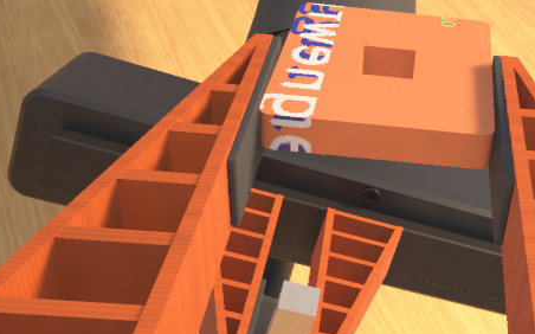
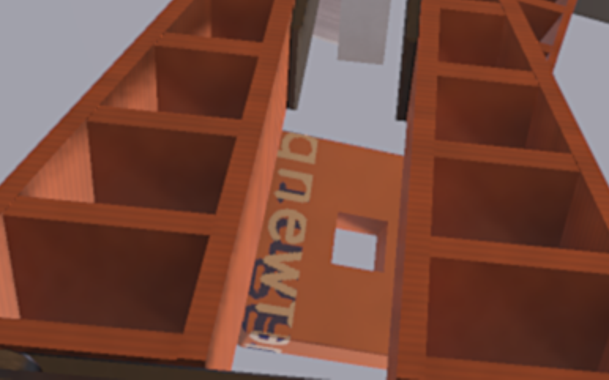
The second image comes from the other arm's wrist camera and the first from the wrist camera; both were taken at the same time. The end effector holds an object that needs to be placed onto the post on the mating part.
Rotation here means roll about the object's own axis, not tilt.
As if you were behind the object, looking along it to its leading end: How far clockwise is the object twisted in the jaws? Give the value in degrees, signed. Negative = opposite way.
1
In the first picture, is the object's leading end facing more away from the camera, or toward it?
away
